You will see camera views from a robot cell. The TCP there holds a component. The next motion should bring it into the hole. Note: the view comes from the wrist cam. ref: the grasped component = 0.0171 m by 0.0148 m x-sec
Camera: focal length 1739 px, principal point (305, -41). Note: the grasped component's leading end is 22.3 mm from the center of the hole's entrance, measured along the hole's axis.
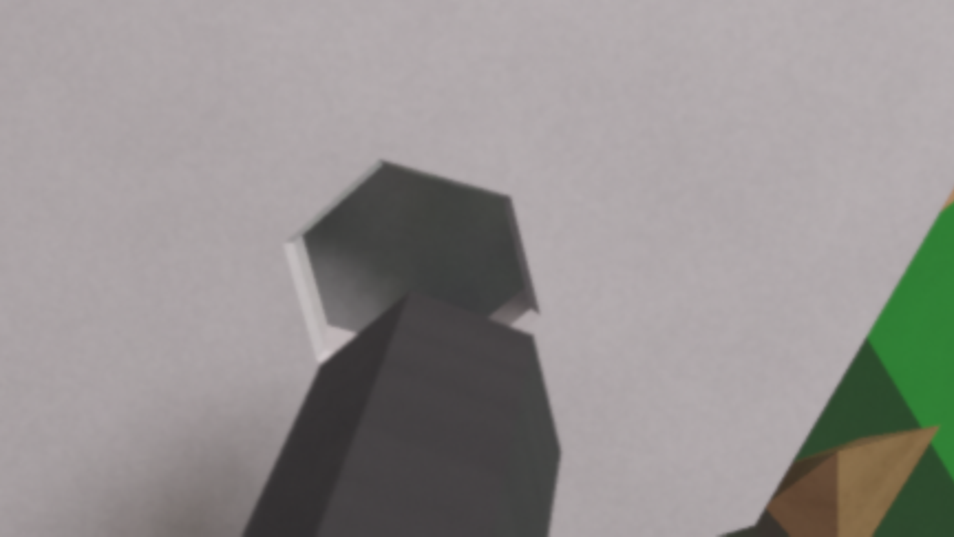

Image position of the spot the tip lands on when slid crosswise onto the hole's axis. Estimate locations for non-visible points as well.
(408, 431)
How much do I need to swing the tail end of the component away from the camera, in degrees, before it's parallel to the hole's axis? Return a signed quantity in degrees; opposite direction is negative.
+3
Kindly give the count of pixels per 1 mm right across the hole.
12.5
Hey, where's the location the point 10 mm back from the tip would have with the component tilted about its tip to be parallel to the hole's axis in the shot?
(441, 490)
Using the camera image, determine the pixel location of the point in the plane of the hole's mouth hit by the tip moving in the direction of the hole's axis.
(439, 255)
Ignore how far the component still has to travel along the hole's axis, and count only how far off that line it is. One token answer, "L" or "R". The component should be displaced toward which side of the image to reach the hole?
L
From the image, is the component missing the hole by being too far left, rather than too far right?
No
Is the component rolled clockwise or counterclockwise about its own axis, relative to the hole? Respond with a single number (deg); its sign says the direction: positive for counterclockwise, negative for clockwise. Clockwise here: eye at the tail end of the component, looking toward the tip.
0
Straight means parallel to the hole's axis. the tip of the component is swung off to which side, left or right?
right
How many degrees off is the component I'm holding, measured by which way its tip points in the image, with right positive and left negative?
8°
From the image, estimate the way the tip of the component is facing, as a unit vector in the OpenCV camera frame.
[0.22, -0.23, 0.95]
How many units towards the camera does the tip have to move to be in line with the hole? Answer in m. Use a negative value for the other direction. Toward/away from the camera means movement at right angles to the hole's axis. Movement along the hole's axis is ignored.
-0.0022
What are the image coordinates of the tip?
(440, 404)
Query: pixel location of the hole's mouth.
(412, 279)
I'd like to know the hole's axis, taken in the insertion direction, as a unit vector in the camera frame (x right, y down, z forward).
[0.07, -0.29, 0.95]
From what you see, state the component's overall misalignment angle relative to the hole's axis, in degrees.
9°
